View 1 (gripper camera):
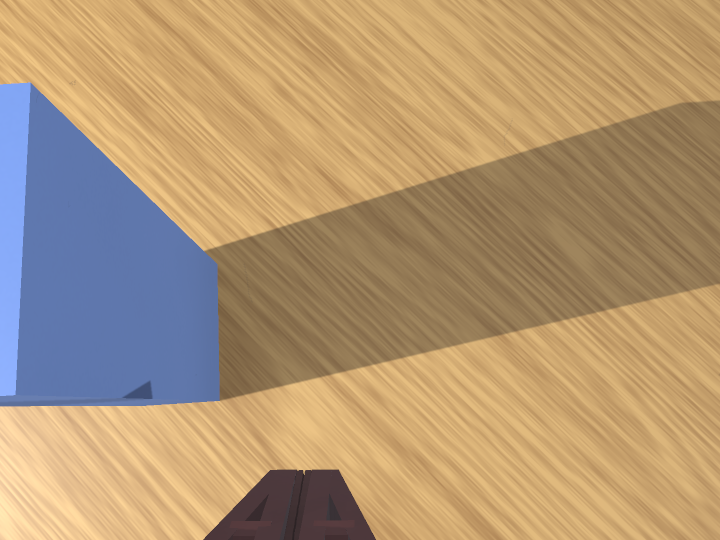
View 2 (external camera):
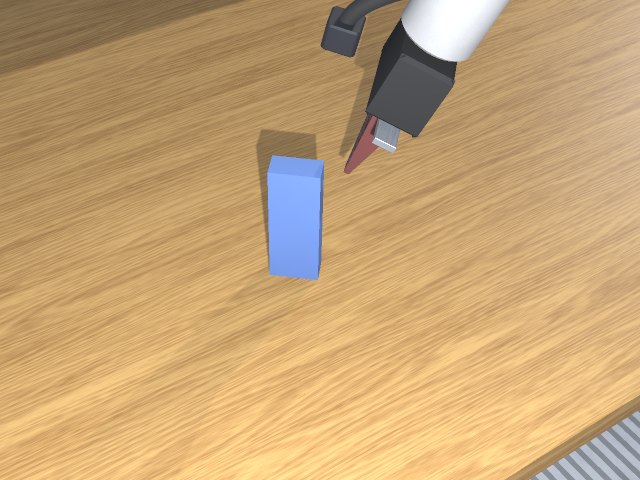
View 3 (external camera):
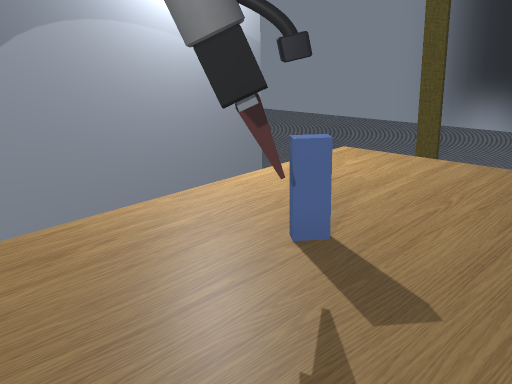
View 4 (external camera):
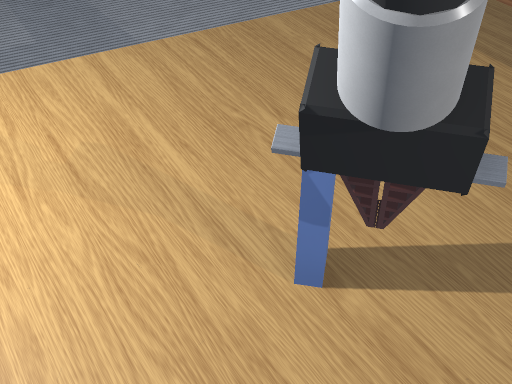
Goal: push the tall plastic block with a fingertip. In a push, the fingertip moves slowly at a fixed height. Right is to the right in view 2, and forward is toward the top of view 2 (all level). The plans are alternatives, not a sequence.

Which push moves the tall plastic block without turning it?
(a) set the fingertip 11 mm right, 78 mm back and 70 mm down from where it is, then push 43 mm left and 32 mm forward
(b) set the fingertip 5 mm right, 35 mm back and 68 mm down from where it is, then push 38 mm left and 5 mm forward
(a)

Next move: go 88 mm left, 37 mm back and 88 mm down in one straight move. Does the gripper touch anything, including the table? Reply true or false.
true

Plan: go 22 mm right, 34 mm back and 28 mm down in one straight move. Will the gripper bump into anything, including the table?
No.

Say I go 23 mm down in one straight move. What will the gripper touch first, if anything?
Nothing
